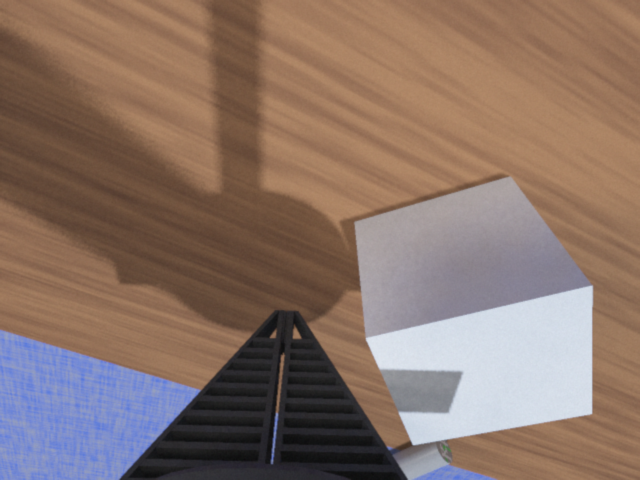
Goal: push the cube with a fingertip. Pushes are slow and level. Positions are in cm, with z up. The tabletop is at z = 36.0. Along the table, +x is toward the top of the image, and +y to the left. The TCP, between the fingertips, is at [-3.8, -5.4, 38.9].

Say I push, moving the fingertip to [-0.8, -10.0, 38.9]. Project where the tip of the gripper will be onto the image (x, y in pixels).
[424, 251]

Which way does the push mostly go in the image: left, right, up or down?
right

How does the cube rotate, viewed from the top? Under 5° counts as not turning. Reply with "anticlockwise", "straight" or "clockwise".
clockwise

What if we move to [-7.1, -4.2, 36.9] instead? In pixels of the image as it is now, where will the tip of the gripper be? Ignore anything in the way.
[266, 337]

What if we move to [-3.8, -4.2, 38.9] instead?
[253, 316]
